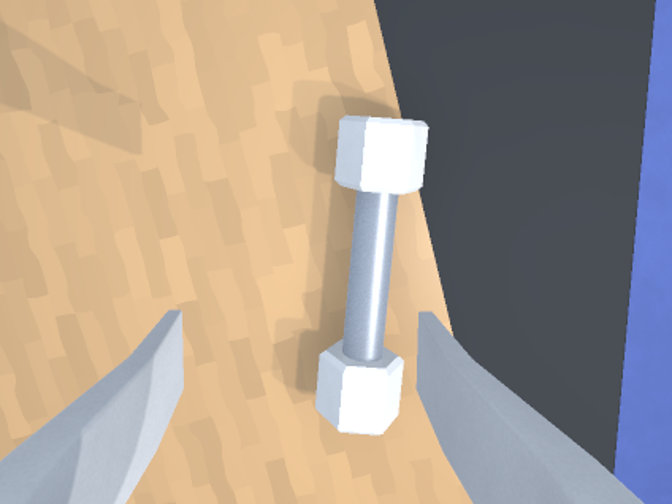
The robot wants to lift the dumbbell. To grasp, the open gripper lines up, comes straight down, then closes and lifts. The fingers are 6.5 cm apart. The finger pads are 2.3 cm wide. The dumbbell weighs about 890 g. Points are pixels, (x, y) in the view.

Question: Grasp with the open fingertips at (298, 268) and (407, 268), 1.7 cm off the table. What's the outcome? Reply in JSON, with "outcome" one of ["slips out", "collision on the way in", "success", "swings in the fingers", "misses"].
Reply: {"outcome": "success"}
